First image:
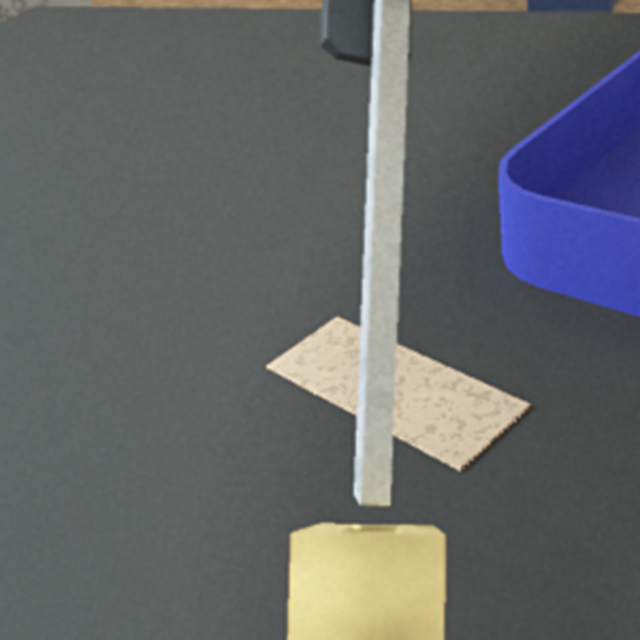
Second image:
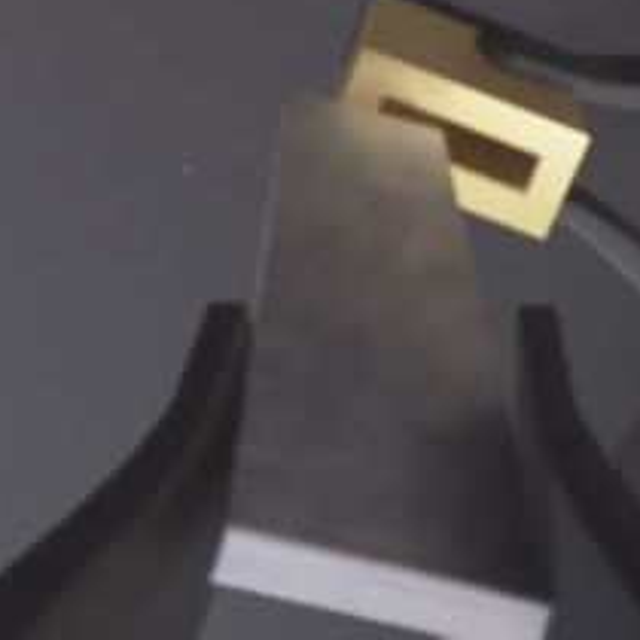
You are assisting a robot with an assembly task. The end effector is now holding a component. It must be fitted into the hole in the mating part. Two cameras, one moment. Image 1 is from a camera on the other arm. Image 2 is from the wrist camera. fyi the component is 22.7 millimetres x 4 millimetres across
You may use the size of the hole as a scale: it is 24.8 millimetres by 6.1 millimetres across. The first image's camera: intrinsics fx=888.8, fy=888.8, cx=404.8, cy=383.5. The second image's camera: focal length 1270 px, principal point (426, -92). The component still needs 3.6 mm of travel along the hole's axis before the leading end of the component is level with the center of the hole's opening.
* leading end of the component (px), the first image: (370, 500)
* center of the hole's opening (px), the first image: (373, 528)
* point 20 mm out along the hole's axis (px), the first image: (375, 376)
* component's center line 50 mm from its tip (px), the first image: (384, 165)
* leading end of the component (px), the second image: (362, 122)
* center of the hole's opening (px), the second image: (454, 144)
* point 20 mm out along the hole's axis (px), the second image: (457, 195)
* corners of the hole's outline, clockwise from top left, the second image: (383, 94), (540, 156), (524, 193), (368, 131)
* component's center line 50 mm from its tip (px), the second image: (369, 272)
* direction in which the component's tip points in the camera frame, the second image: [-0.06, -0.15, 0.99]
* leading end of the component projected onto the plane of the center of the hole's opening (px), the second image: (364, 114)
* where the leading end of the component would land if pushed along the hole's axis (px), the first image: (370, 525)
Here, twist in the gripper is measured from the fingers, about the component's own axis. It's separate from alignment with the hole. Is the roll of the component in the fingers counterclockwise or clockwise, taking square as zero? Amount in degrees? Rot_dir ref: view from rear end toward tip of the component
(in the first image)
clockwise, 17 deg
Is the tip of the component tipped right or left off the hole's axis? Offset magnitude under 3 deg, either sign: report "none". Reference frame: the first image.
none
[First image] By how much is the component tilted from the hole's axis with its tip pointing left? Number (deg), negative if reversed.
1
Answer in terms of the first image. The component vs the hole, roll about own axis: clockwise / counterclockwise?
counterclockwise
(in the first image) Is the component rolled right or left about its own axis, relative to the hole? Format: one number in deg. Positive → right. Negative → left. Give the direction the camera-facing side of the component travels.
5
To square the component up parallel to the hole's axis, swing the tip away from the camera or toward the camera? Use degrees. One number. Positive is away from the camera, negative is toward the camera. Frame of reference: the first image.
-4
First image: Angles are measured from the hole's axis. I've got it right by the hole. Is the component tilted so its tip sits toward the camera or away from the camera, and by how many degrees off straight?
Tip away from the camera, 4°
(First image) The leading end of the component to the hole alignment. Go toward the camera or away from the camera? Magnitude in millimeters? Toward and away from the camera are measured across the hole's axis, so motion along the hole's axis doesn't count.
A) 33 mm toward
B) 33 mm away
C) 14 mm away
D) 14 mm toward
D
